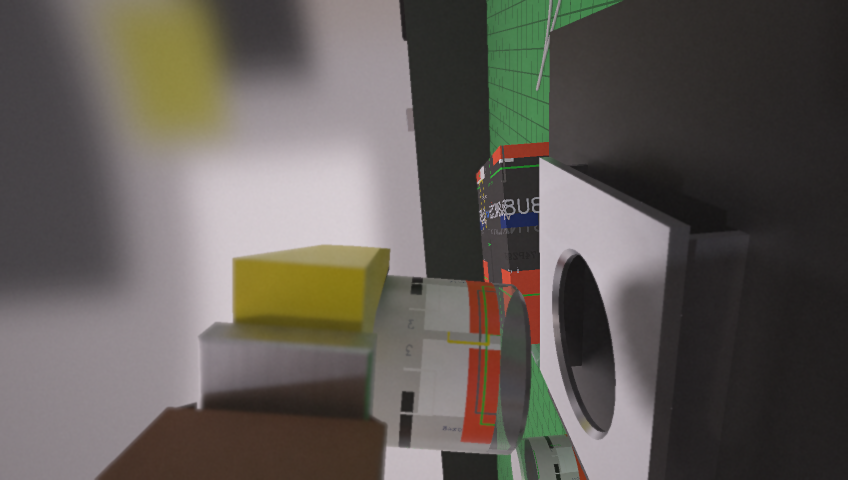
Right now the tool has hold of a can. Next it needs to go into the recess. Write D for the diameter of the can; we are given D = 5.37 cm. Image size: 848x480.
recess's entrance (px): (577, 340)
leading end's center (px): (513, 366)
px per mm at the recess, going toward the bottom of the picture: 3.1
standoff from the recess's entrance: 21.7 mm
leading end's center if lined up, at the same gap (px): (512, 345)
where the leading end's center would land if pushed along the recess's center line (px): (578, 360)
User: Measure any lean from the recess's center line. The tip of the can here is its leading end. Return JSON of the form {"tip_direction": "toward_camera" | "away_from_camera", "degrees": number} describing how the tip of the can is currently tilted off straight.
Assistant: {"tip_direction": "away_from_camera", "degrees": 3}
